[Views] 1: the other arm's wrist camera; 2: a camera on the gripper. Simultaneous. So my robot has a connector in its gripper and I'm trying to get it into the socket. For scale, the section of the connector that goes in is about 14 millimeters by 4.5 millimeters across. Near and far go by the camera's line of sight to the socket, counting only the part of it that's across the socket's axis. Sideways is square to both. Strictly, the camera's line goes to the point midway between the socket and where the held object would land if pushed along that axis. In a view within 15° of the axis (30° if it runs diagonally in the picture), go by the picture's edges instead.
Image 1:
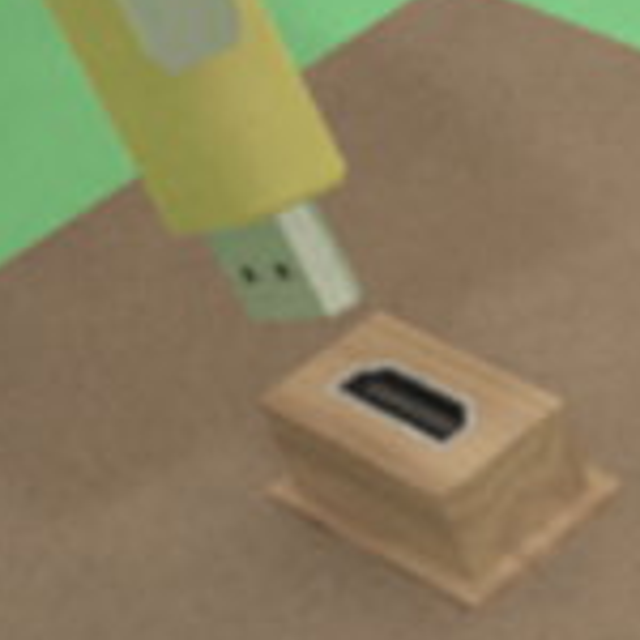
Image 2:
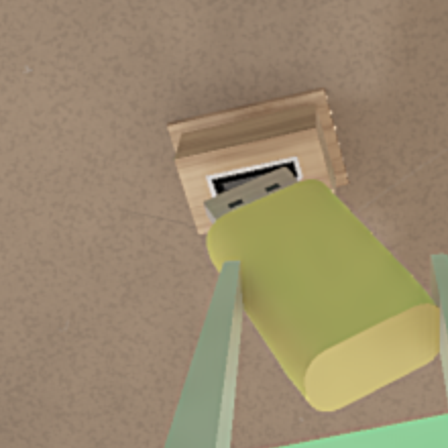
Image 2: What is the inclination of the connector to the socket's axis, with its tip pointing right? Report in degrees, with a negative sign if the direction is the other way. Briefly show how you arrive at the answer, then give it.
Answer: Tip at [247, 194]
30 mm back along its center line: [330, 299]
If it were straight, that would be at [233, 308]
The difference has a component of 96.3 px right
At about 7.68 px/mm, that's 96.3 / 7.68 = 12.5 mm
Its tail end leans asin(12.5 / 30) = 25° that way, so its tip points left
Answer: -25

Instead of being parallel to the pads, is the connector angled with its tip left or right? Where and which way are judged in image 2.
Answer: Left

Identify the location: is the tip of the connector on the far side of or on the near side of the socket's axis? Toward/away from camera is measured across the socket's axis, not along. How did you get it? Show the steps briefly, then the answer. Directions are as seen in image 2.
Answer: Image 2: tip at [247, 194], socket at [256, 182]
Image 1: tip at [313, 309], socket at [408, 400]
Let g be the gap along the axis, d the offset away from image 2's camera, and s the offset to the right in image 2
s ≈ -1.2 mm
In image 2 it looks 2.0 mm out along the axis: 0.48 g + 0.88 d + 0.01 s = 2.0
In image 1 it looks 9.3 mm out along the axis: 0.81 g + 0.09 d + 0.58 s = 9.3
Solving: g = 12.9 mm, d = -4.7 mm
Answer: Near side

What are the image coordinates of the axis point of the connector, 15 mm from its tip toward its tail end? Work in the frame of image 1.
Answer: [221, 134]

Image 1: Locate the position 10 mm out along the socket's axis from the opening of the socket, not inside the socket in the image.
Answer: [371, 308]

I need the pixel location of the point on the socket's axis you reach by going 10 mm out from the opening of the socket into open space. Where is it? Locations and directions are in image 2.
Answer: [252, 212]

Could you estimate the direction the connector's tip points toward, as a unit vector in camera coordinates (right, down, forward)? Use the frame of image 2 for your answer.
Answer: [-0.42, -0.34, 0.84]

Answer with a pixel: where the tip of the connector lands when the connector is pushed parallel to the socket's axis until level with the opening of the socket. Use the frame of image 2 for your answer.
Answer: [251, 157]

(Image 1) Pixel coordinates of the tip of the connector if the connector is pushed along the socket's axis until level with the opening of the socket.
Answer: [364, 429]
